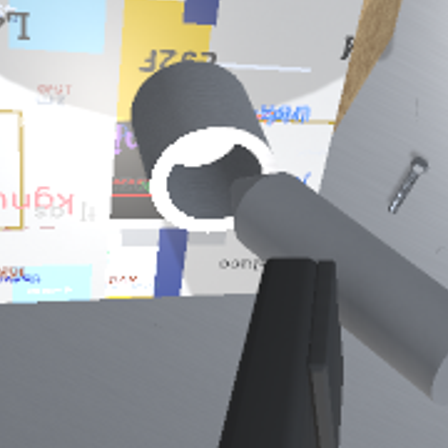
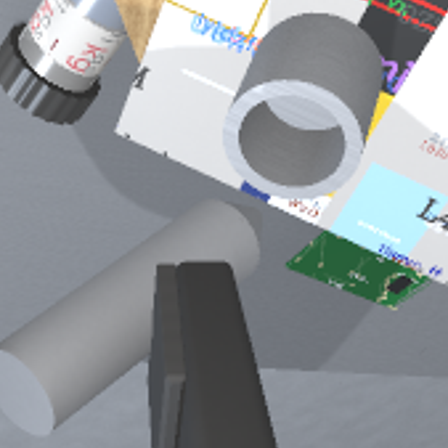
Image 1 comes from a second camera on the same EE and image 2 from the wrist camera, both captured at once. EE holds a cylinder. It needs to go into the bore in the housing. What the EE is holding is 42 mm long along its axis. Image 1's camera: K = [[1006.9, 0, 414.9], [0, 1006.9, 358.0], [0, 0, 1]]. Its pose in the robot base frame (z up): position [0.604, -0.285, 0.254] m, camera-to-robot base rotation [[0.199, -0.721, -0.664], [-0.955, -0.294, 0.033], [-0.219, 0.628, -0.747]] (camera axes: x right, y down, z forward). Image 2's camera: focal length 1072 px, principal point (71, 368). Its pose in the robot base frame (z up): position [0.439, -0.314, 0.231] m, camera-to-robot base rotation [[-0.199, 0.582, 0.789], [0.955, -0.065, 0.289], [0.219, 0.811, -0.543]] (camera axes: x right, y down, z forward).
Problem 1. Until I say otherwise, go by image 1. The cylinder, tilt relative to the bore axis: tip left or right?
Left
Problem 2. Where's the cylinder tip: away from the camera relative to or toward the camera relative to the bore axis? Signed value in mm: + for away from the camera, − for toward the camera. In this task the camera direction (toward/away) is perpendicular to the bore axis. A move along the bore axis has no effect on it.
-5.2
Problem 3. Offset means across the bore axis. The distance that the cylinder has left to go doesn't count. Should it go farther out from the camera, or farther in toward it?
Farther out from the camera, 5.2 mm.
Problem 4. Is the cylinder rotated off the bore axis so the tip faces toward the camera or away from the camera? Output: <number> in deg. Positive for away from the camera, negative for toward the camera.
-4
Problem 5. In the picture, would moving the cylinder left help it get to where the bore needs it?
Yes
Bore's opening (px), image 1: (215, 182)
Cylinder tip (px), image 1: (237, 186)
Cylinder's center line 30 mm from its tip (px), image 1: (395, 309)
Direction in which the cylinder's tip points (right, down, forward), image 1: [-0.69, -0.55, 0.46]
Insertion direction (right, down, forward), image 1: [-0.34, -0.71, 0.62]
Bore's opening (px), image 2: (291, 142)
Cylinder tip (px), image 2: (255, 215)
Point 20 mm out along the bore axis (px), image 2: (254, 240)
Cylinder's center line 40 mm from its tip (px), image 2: (27, 385)
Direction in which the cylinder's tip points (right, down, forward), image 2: [0.69, -0.52, 0.50]
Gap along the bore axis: 8.7 mm
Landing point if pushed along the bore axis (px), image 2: (270, 175)
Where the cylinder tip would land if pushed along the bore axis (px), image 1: (222, 147)
